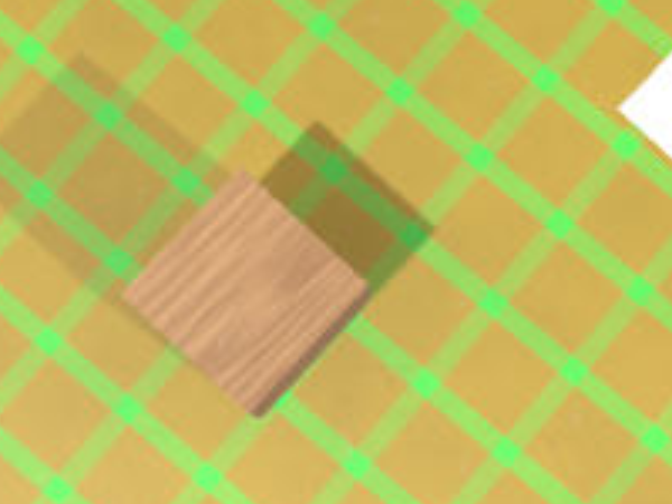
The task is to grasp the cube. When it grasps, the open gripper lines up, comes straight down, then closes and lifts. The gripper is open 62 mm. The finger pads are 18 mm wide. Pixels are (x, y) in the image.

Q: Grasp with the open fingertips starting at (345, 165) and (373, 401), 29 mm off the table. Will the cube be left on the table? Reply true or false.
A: true
